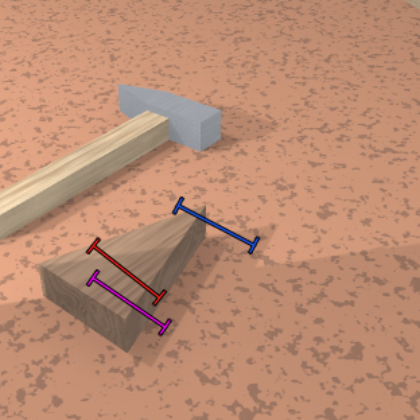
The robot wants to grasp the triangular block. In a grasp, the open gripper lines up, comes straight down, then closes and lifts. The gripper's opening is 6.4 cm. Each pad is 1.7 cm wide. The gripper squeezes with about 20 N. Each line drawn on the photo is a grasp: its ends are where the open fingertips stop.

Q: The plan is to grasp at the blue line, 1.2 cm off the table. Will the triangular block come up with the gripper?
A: Yes.
